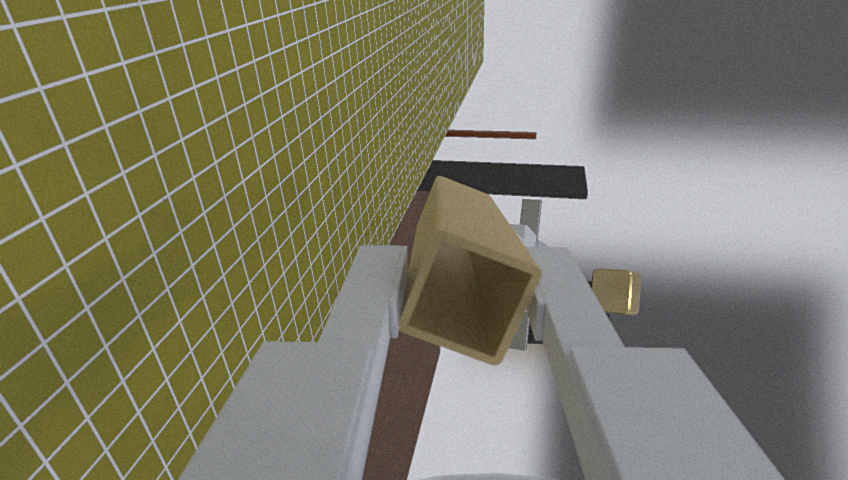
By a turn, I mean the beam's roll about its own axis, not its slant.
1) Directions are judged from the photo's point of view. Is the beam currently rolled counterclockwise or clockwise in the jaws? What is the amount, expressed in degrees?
21° clockwise
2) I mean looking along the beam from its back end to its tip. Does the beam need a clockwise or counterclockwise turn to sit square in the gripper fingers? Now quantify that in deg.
21° counterclockwise
